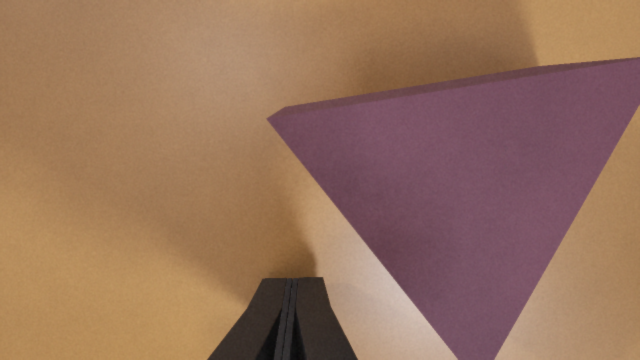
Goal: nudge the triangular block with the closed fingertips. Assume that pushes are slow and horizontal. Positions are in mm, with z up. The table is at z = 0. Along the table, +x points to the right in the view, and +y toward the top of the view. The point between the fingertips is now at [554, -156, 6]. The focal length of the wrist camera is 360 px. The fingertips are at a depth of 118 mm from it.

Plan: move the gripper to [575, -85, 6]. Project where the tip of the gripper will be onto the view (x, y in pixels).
[363, 85]

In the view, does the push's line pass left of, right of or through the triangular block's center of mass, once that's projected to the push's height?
Left of it

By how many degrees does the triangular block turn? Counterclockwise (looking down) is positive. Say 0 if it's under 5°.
-37

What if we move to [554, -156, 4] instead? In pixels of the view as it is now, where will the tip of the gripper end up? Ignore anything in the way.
[294, 305]
